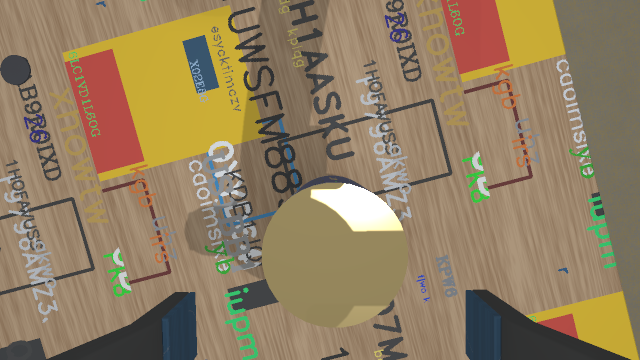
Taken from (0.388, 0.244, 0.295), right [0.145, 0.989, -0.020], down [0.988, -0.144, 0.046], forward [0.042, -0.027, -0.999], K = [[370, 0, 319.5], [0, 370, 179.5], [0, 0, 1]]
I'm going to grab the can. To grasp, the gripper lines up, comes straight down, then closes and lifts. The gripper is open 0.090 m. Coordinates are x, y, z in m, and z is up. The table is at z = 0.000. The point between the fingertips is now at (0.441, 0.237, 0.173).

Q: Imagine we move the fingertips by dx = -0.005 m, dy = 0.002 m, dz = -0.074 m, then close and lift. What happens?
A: It's held firmly, and lifts cleanly.
